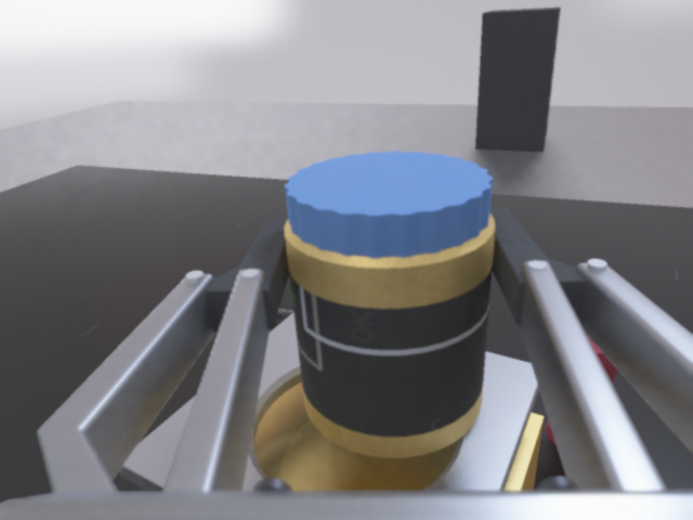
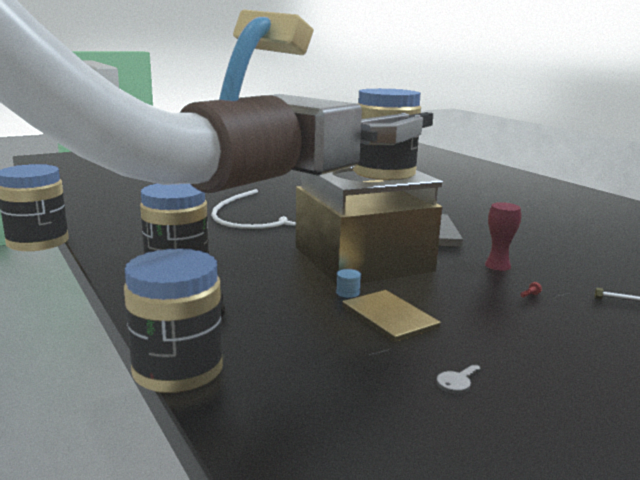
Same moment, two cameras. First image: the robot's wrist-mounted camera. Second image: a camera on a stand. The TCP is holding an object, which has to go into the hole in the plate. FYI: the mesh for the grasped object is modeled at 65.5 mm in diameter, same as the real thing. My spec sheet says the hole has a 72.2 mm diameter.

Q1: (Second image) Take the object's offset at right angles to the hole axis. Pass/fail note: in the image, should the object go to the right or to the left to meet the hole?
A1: To the left

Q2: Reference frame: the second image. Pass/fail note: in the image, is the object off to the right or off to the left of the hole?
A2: Off to the right

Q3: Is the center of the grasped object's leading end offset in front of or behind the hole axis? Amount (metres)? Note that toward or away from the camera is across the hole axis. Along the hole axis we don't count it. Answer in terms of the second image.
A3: behind, 0.0030 m

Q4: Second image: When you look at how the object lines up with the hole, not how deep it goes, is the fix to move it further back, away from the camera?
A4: No

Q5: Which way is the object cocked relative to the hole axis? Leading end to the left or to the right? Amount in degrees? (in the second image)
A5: 0°

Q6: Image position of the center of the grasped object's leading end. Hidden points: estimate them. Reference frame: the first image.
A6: [391, 393]

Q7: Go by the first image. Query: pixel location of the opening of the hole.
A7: [354, 418]

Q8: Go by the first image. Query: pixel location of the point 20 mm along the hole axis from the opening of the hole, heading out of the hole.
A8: [351, 372]

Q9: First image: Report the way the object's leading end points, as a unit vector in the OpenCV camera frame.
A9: [0.05, 0.90, 0.43]

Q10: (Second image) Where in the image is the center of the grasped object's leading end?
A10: [384, 172]

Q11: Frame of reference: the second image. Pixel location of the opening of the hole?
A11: [366, 172]

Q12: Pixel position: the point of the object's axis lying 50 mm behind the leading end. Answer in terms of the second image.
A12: [387, 125]

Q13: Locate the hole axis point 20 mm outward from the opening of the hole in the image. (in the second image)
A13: [367, 153]

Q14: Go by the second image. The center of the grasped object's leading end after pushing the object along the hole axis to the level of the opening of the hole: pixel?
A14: [384, 173]

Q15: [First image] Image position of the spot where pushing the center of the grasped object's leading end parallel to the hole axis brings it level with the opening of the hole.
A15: [391, 393]
